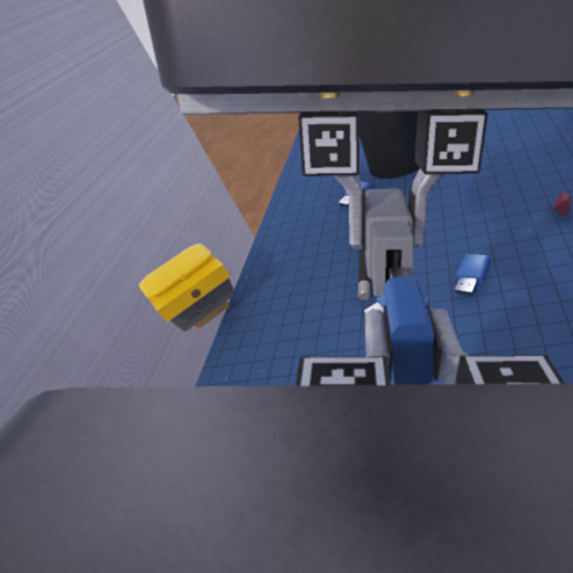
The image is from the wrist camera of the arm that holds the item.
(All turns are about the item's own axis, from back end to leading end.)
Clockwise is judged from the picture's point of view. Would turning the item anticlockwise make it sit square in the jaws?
no
